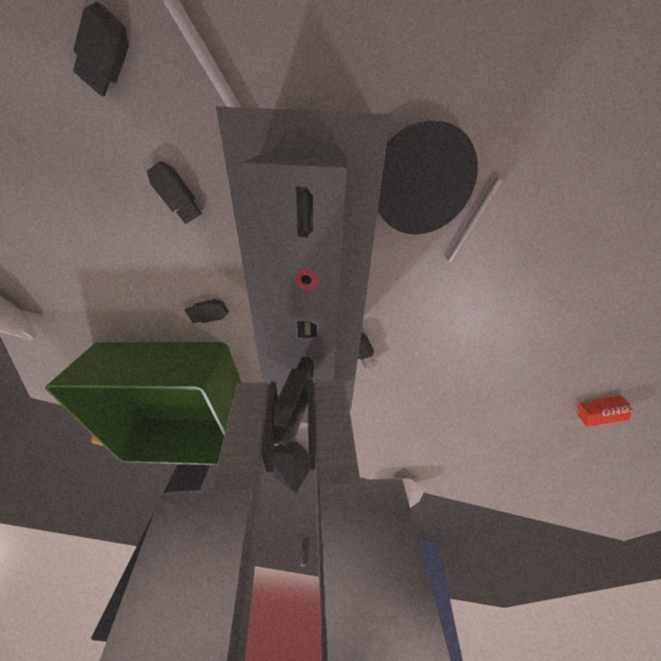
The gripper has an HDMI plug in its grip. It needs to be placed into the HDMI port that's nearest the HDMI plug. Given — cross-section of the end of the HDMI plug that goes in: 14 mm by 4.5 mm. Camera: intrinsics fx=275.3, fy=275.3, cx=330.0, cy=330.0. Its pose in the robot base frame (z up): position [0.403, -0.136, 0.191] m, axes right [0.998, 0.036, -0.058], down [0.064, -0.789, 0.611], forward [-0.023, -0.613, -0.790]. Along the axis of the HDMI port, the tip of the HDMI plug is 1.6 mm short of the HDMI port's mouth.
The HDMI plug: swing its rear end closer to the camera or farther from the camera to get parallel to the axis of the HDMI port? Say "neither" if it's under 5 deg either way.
neither

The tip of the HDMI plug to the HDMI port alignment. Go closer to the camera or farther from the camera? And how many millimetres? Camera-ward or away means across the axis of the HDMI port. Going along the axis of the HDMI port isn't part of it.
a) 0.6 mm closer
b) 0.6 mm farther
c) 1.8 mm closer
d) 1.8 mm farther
d

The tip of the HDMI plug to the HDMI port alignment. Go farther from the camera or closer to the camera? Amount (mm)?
farther, 1.8 mm

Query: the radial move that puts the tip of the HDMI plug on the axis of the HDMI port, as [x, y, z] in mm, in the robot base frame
[0.1, -1.8, 0.0]

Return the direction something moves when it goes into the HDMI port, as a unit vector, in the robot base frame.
[0.00, 0.00, -1.00]

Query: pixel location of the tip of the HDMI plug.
(307, 368)

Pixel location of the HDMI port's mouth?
(307, 369)

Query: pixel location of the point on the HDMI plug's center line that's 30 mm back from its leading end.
(283, 425)

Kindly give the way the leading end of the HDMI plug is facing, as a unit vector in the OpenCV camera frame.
[0.22, -0.57, 0.79]

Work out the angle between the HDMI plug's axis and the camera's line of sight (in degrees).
47 deg

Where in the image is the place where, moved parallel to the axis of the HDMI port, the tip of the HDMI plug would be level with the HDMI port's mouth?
(307, 366)

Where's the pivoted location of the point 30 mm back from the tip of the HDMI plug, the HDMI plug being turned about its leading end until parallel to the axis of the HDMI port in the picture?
(296, 428)

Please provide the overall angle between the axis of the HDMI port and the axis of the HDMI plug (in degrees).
9 deg
